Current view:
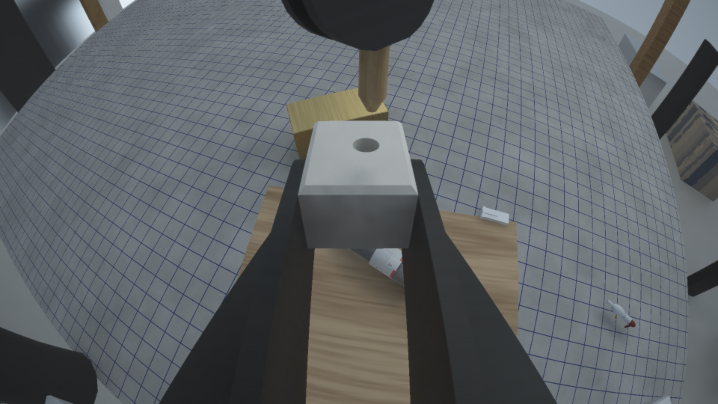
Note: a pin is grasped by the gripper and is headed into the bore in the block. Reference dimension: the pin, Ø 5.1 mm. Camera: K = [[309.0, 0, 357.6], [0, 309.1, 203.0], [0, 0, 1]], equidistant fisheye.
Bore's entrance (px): (366, 144)
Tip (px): (371, 110)
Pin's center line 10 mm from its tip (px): (373, 58)
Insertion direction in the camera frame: [0.00, 0.73, 0.68]
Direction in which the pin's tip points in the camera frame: [-0.02, 0.75, 0.66]
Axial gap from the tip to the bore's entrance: 9.1 mm
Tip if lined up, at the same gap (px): (366, 105)
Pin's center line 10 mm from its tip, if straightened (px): (372, 58)
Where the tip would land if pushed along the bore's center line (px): (370, 151)
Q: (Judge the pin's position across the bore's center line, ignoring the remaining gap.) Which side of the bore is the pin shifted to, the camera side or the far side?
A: The camera side, 2.3 mm.
